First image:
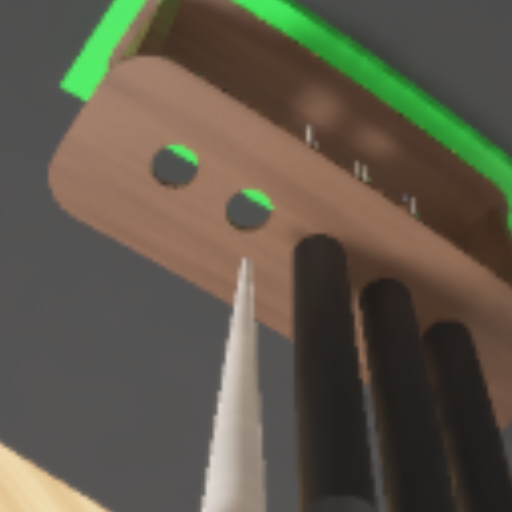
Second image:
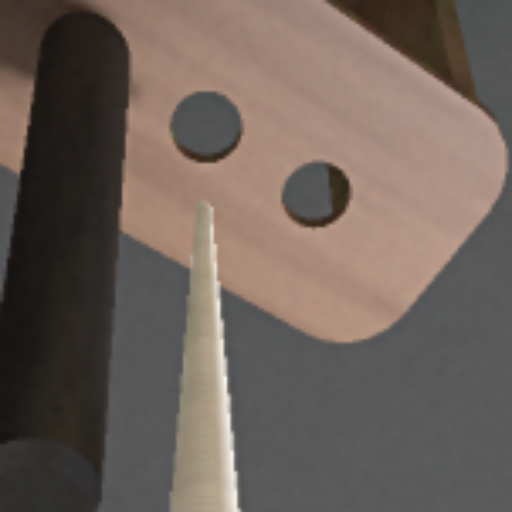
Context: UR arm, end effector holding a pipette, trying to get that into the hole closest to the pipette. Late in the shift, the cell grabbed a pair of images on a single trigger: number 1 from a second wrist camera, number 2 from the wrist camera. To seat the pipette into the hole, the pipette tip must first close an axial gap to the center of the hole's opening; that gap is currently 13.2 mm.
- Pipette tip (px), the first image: (246, 261)
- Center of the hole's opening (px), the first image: (248, 211)
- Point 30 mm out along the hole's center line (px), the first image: (241, 331)
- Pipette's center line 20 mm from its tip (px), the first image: (241, 349)
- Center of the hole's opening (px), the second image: (206, 127)
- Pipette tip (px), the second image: (203, 207)
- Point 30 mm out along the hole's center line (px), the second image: (206, 342)
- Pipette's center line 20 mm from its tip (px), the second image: (204, 367)
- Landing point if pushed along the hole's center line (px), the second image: (203, 122)
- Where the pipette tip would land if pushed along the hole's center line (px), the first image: (249, 214)
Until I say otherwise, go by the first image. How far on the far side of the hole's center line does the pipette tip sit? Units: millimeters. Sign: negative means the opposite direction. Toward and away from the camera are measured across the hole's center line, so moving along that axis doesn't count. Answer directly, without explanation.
+0.5
